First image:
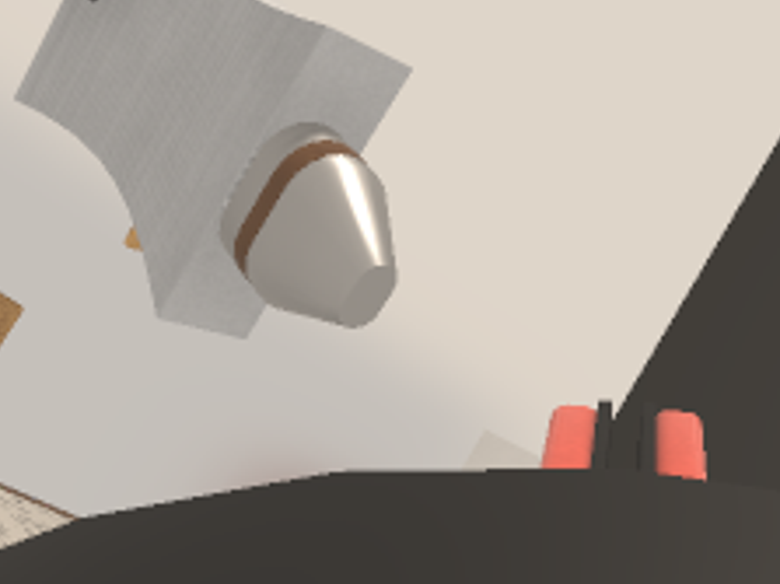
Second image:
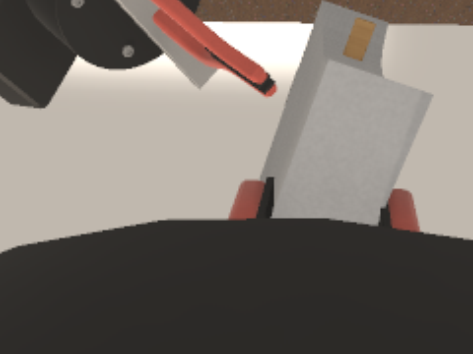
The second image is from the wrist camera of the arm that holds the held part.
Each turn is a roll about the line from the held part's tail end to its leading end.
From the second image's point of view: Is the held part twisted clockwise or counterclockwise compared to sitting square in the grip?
Clockwise
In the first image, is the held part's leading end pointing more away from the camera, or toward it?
Toward
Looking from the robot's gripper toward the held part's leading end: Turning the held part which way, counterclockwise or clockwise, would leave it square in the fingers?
Counterclockwise
